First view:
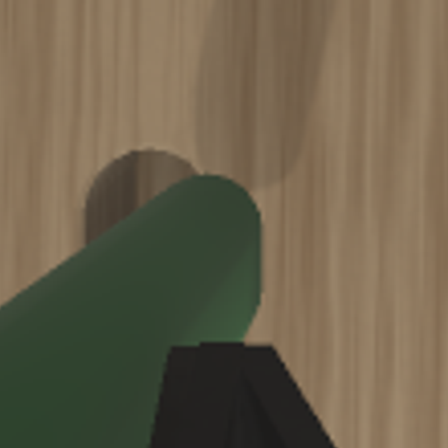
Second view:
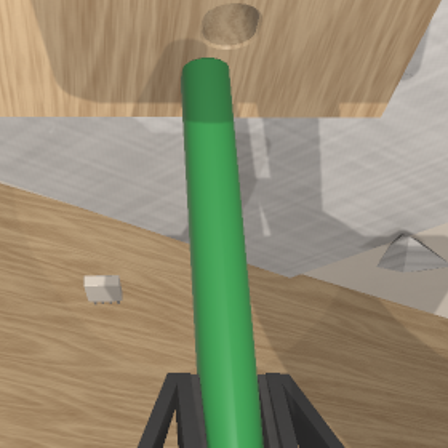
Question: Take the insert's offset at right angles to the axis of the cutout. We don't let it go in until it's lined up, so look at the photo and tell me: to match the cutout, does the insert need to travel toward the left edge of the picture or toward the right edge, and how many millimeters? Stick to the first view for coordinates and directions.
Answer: Toward the left edge, 5.2 mm
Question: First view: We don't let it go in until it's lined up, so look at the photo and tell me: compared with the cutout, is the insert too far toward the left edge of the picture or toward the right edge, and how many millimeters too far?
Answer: Toward the right edge, 5.2 mm
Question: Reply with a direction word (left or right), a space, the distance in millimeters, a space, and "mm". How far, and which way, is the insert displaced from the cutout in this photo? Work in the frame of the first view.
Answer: right 5.2 mm
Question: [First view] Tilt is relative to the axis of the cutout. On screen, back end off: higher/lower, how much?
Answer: Higher, 3°
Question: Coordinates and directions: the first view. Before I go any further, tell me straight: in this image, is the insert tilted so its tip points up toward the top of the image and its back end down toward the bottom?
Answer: No
